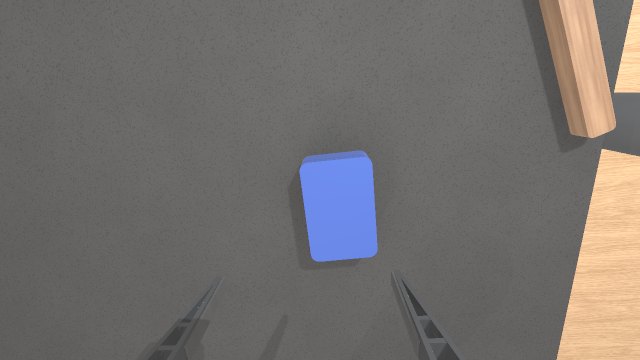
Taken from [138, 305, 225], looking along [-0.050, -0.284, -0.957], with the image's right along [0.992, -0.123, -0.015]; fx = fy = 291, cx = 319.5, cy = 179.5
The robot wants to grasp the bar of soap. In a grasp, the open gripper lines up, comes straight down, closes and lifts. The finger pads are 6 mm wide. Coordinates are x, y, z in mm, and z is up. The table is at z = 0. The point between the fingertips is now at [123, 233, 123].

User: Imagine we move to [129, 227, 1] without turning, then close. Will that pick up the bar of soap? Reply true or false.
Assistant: false

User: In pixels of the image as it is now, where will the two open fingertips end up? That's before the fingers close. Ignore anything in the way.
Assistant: [283, 195] and [365, 191]

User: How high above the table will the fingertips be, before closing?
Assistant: 1 mm

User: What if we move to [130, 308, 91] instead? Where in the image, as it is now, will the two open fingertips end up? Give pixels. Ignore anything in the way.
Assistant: [229, 91] and [382, 83]

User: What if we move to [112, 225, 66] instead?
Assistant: [242, 236] and [352, 232]
